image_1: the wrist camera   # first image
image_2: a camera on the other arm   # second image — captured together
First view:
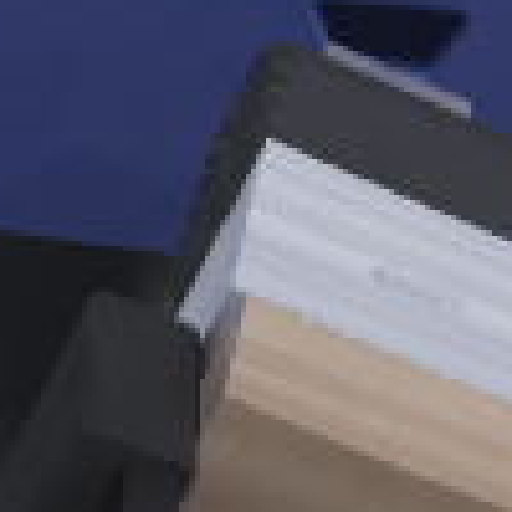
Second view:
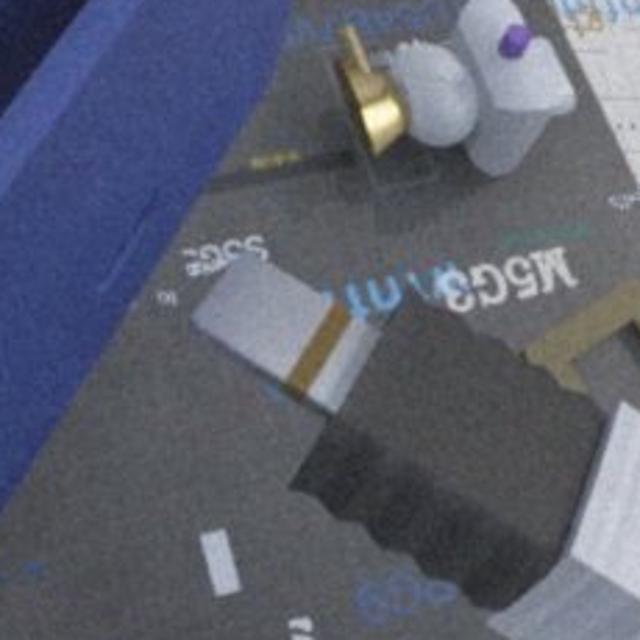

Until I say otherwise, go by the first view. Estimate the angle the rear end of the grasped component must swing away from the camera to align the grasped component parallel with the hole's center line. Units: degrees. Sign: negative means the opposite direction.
0

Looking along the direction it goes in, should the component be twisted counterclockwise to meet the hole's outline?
Yes.

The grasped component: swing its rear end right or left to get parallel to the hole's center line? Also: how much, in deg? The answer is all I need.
3 degrees right
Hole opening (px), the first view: (388, 39)
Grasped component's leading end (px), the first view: (386, 97)
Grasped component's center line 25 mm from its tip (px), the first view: (377, 186)
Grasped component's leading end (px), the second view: (211, 296)
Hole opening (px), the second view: (129, 243)
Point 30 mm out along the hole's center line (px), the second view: (336, 355)
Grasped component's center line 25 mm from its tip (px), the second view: (377, 399)
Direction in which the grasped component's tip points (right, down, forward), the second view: [-0.83, -0.52, 0.20]
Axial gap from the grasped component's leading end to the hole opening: 12 mm
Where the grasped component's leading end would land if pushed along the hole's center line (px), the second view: (127, 252)
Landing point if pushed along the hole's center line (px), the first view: (383, 59)

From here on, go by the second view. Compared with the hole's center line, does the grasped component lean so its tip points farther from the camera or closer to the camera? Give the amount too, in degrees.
1 degree farther

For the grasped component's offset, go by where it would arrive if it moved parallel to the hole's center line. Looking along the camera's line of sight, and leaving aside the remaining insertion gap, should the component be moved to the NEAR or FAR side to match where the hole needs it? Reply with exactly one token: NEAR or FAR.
NEAR
